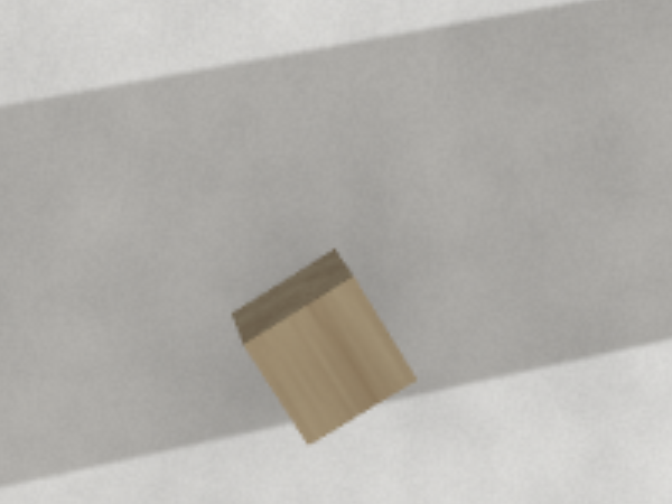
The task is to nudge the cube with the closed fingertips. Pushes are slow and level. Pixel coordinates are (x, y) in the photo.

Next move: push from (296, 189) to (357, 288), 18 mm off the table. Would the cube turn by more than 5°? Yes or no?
Yes
